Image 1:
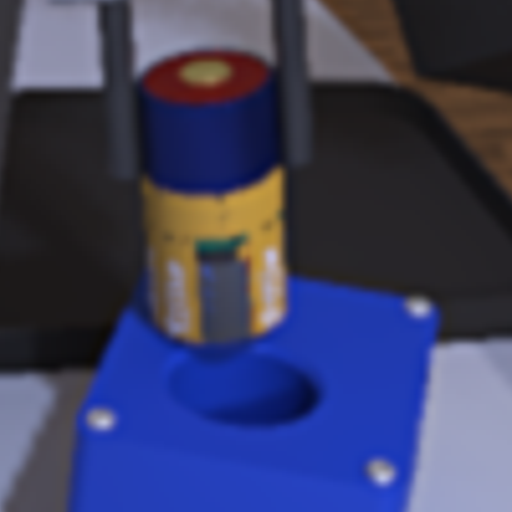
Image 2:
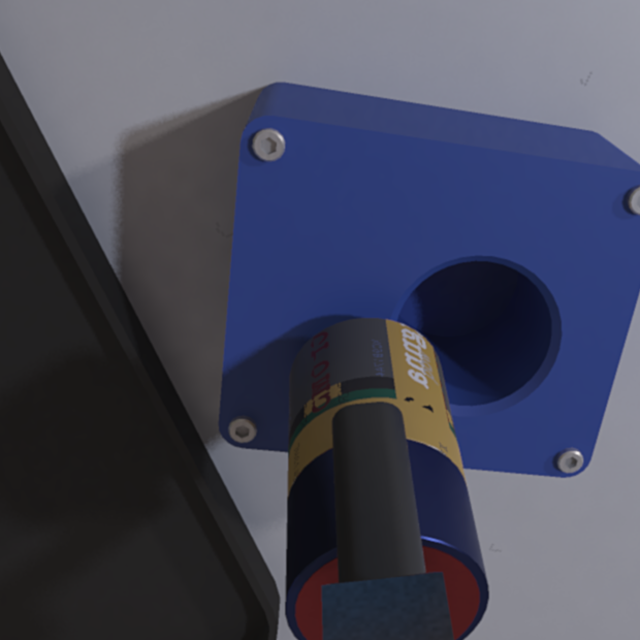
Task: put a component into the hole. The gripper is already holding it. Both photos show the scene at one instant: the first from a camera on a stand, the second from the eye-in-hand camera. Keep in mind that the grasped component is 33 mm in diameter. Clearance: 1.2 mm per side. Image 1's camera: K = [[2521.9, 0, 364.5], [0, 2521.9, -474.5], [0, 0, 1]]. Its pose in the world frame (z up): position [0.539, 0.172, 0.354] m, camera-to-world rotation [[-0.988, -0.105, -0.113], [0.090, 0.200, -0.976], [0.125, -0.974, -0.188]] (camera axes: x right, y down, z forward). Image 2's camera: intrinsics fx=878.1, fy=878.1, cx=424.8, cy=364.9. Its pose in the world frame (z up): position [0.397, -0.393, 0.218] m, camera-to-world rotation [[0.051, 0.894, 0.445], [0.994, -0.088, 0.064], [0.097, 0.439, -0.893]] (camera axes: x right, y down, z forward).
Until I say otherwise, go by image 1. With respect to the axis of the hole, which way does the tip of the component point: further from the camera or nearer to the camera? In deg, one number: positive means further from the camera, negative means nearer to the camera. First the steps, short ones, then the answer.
If it were straight, the component would be seen about 62° from end-on
It's seen about 61° from end-on
Its rear end leans 62 - 61 = 1° nearer to the camera, so its tip points further from the camera
=> 1
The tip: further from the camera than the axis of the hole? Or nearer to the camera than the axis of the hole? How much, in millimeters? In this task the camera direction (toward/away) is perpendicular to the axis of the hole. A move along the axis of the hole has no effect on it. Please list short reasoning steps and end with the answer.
Image 1: tip at [220, 308], hole at [243, 381]
Image 2: tip at [366, 380], hole at [475, 339]
Let g be the gap along the axis, d the offset away from image 1's camera, and s the offset to the right in image 1
s ≈ -7.7 mm
In image 1 it looks 16.2 mm out along the axis: 0.87 g + 0.5 d = 16.2
In image 2 it looks -25.1 mm across the axis (right is positive): -0.93 d + 0.38 s = -25.1
Solving: g = 4.9 mm, d = 23.8 mm
=> 23.8 mm further
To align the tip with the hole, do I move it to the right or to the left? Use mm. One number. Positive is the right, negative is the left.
7.7
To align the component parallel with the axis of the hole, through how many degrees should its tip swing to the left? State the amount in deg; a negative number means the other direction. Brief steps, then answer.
Tip at [220, 308]
50 mm back along its center line: [208, 118]
If it were straight, that would be at [244, 117]
The difference has a component of 35.3 px to the left
At about 4.17 px/mm, that's 35.3 / 4.17 = 8.5 mm
Its rear end leans asin(8.5 / 50) = 10° that way, so its tip points to the right
=> 10
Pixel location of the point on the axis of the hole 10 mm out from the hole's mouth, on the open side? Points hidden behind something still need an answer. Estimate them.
[248, 342]
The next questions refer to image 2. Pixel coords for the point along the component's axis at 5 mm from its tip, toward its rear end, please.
[367, 394]
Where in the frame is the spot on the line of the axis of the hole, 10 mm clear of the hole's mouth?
[482, 359]
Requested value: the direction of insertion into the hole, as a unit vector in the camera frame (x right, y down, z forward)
[-0.10, -0.44, 0.89]
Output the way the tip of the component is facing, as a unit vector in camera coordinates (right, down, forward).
[-0.11, -0.58, 0.80]
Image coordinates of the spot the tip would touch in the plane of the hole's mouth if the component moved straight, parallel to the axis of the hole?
[365, 370]
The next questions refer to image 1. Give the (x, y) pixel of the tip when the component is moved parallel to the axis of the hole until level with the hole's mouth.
[218, 326]
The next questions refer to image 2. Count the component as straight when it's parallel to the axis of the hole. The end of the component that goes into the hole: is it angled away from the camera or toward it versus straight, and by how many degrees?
Toward the camera, 10°
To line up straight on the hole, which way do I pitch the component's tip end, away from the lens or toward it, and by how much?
Away from the lens, 10°
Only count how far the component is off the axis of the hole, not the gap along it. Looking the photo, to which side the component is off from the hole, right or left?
Left
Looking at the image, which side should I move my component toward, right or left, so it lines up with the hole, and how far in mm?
Right, 25.1 mm
